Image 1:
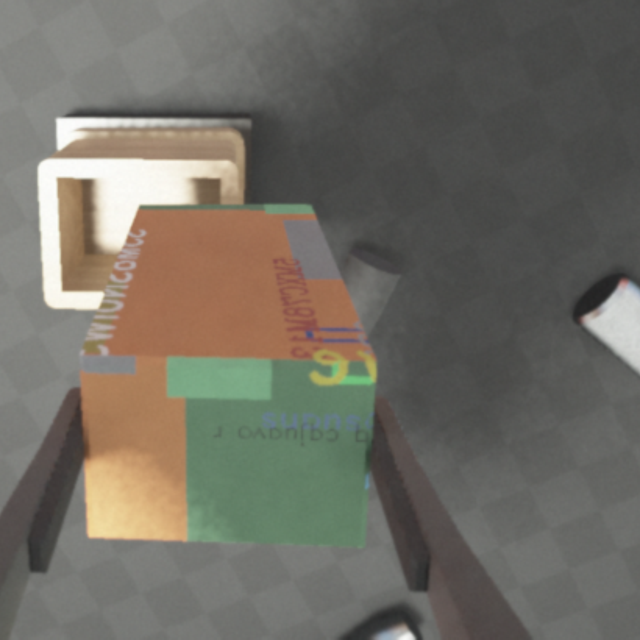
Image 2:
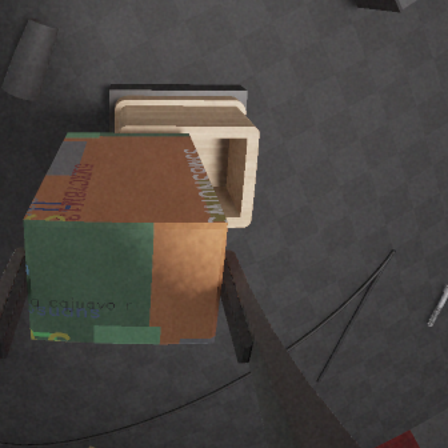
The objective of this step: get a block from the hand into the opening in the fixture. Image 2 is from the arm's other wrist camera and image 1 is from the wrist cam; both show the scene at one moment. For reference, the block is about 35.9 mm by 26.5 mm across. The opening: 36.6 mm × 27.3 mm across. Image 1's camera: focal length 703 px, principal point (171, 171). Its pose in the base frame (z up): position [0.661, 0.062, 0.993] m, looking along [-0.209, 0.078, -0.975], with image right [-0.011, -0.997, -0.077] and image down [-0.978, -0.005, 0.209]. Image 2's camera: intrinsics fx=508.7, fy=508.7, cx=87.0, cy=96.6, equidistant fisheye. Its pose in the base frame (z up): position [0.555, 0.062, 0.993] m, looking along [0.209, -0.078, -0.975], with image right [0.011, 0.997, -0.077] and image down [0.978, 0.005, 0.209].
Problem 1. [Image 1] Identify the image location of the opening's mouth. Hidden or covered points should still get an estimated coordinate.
(138, 236)

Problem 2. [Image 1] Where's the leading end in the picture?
(223, 262)

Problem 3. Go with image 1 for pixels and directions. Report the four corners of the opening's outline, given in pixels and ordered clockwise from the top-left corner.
(55, 176), (220, 177), (220, 295), (60, 292)

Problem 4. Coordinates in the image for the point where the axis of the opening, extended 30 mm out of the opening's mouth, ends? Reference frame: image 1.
(118, 285)

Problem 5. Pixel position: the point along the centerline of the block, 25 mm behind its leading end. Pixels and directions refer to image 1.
(224, 313)

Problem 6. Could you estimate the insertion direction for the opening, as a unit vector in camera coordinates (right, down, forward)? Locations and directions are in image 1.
[0.08, -0.21, 0.97]

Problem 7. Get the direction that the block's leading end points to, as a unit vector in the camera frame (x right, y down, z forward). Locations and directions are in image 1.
[0.07, -0.25, 0.97]

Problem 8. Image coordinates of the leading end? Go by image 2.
(127, 174)

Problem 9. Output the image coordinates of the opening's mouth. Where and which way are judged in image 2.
(188, 179)

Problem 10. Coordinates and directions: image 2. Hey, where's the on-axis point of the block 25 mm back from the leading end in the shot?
(126, 206)

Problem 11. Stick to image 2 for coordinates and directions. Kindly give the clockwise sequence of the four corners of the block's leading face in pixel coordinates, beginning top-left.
(71, 134), (185, 135), (182, 213), (72, 211)

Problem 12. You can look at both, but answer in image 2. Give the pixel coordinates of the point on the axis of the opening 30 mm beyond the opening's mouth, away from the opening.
(200, 220)

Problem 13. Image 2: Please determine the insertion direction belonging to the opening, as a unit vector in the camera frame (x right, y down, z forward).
[0.08, -0.21, 0.97]

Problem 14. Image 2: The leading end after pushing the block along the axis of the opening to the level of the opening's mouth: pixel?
(127, 168)

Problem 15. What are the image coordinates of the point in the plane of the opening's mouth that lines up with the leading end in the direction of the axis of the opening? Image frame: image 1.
(224, 253)

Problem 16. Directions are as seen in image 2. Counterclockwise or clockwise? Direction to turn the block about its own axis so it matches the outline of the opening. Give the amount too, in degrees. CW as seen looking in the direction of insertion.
0.0 degrees

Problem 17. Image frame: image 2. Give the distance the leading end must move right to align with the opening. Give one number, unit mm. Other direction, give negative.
18.2

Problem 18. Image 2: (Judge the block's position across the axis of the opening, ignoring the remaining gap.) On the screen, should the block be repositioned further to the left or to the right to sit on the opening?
It should be repositioned further to the right.

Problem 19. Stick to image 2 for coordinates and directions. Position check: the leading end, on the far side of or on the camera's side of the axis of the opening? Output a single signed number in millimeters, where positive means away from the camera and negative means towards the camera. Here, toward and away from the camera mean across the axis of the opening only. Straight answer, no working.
-7.0

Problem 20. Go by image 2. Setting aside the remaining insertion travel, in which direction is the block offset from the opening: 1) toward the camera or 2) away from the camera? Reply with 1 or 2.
1

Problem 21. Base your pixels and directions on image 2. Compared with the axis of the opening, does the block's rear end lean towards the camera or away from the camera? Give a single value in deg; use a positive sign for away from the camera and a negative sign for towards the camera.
-2.2

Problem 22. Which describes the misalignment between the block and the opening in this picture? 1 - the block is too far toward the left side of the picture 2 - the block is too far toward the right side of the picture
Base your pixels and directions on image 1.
2

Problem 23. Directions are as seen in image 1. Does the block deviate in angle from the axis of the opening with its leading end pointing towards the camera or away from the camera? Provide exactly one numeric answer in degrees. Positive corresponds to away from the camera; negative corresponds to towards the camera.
-2.0

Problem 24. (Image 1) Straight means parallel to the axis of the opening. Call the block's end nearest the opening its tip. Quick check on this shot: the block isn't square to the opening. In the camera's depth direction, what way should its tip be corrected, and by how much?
Away from the camera, 2.0°
